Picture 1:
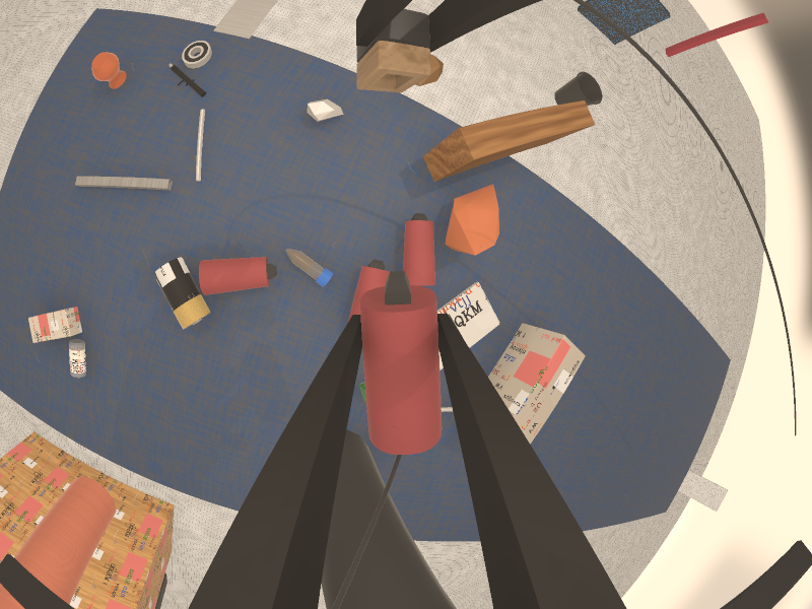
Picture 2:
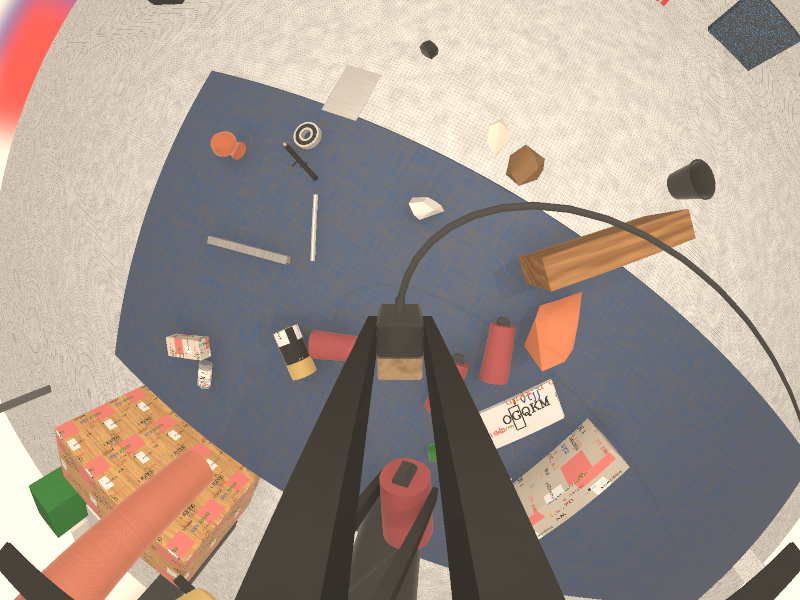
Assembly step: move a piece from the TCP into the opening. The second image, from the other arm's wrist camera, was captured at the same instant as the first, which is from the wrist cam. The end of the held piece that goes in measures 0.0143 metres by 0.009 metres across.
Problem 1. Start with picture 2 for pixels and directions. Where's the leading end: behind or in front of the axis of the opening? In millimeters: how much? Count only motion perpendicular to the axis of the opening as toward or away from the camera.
Behind, 4 mm

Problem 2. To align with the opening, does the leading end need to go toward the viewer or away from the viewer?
Toward

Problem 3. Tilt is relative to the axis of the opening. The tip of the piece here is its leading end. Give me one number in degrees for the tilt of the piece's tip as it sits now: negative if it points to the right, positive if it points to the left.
+2°

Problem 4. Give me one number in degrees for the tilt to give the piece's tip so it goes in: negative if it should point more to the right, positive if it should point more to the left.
-2°

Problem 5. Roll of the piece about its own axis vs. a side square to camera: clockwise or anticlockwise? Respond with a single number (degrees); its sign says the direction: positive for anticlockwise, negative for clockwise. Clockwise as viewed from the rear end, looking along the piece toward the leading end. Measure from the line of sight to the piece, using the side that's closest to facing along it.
25

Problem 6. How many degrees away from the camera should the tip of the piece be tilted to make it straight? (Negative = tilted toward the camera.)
2°

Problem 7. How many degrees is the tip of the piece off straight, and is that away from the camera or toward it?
2°, toward the camera

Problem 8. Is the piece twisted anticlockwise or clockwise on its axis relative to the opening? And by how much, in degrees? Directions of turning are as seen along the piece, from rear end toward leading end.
Anticlockwise, 24 degrees

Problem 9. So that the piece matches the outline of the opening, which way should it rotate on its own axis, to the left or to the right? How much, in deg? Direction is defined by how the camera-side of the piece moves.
Right, 24 degrees

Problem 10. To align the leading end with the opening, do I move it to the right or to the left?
Left

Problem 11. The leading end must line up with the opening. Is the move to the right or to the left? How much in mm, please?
Left, 2 mm
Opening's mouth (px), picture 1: (391, 82)
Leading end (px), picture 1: (396, 274)
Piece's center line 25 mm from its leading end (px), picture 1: (400, 337)
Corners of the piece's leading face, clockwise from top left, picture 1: (389, 271), (404, 270), (404, 277), (389, 278)
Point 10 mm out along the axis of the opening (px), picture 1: (392, 109)
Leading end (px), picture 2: (404, 466)
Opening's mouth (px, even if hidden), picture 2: (399, 365)
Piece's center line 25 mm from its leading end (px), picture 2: (405, 493)
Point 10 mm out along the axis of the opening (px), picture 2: (399, 385)
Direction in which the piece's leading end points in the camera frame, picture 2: [-0.04, -0.93, -0.35]
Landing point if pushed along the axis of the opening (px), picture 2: (405, 361)
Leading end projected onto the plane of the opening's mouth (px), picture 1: (393, 86)
